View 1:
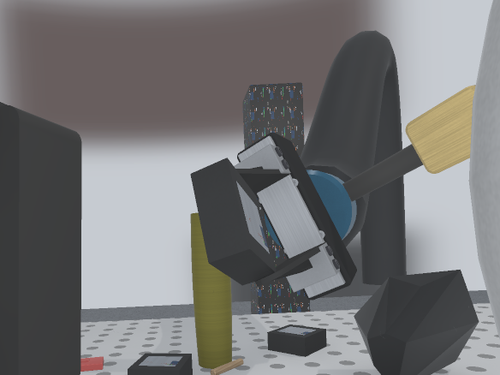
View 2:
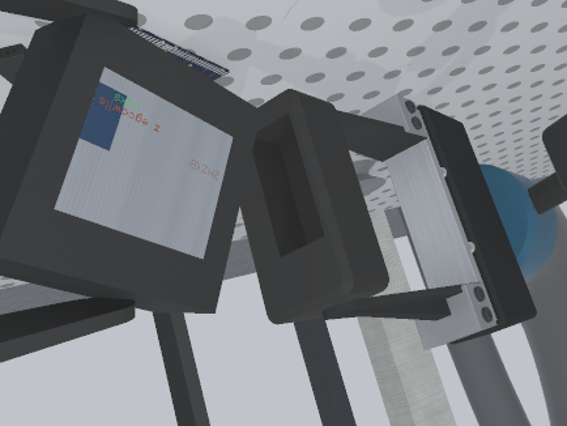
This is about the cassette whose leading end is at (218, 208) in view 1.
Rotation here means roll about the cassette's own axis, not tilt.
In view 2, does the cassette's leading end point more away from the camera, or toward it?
away
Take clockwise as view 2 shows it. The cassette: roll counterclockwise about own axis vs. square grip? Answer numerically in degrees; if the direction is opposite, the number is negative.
8
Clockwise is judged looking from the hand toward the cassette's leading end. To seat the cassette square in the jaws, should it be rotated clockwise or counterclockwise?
clockwise
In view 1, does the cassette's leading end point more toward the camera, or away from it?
toward
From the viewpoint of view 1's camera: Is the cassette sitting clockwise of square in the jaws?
yes
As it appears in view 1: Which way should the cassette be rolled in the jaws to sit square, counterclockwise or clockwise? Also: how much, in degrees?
counterclockwise, 8°
